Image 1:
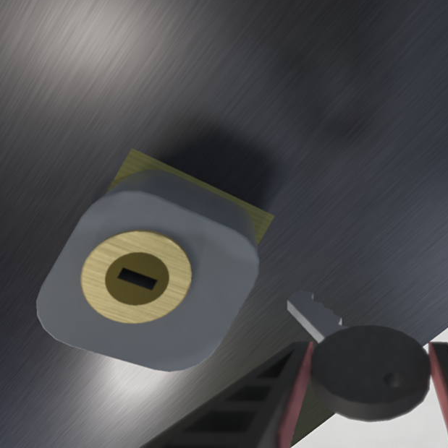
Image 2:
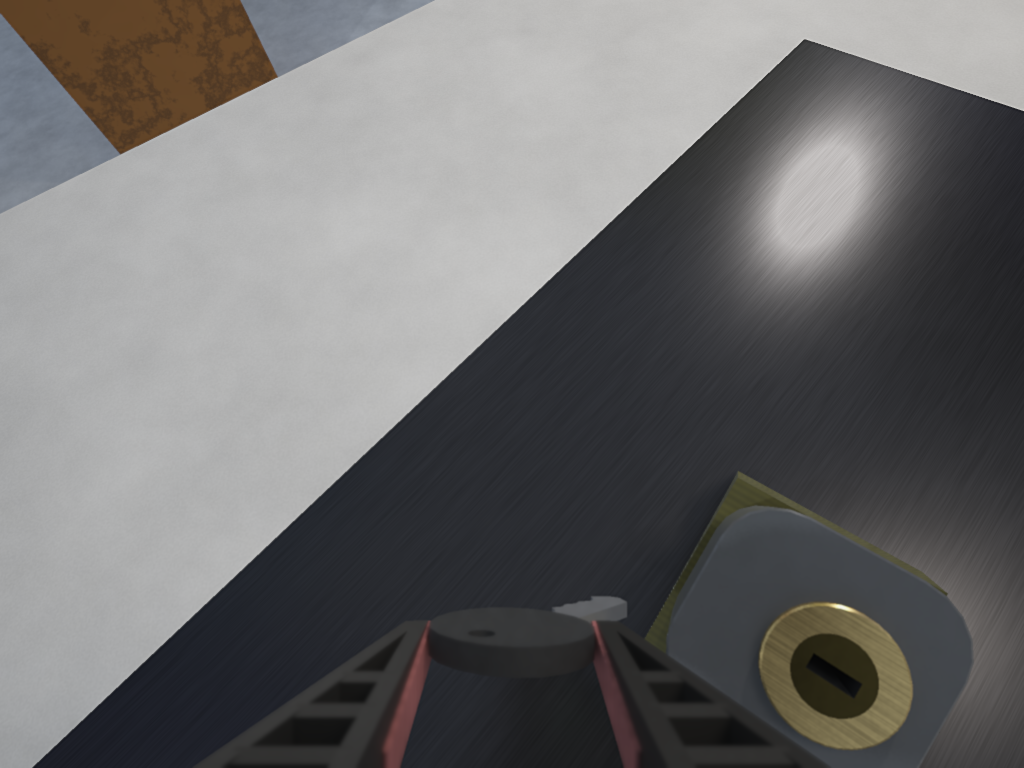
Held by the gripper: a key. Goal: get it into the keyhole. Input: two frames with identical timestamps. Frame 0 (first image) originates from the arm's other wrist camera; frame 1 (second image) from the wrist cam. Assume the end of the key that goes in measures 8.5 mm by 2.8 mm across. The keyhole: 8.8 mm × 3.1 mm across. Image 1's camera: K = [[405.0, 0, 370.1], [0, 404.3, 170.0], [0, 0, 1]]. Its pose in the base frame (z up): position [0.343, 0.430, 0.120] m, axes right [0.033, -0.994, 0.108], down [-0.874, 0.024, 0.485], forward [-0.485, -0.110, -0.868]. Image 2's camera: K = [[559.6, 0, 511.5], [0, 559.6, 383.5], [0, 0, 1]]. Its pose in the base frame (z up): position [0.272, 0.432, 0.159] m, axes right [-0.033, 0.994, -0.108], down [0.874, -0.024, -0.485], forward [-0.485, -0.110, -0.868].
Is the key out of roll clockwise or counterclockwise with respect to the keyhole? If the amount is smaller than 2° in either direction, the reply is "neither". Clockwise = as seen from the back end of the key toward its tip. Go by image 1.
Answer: counterclockwise

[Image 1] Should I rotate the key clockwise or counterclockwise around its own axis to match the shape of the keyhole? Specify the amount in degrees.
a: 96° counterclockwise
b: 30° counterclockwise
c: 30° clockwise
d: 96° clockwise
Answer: c

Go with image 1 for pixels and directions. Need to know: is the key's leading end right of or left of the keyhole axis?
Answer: right

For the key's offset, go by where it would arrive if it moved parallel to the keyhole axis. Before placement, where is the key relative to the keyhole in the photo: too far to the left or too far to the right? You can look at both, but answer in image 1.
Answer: It's too far to the right.

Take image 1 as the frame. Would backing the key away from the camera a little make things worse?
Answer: Yes

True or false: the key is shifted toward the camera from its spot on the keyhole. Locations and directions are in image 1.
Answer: False

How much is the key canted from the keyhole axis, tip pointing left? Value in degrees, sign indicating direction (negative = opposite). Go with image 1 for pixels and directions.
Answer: +17
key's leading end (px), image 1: (296, 296)
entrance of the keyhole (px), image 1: (137, 279)
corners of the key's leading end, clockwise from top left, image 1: (292, 292), (301, 290), (301, 299), (292, 301)
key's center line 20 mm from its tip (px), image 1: (332, 330)
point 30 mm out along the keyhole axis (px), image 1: (101, 349)
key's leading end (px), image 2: (613, 604)
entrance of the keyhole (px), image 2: (833, 675)
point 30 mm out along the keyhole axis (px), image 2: (884, 742)
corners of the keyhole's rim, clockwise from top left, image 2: (813, 652), (862, 683), (853, 698), (805, 667)
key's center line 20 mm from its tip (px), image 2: (564, 620)
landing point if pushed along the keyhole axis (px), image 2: (614, 602)
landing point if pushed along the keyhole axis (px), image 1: (296, 293)

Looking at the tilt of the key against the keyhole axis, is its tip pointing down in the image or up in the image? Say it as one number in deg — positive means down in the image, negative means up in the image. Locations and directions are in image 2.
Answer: +1

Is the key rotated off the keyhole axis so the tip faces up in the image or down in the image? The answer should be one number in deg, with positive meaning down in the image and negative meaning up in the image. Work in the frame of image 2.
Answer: +1
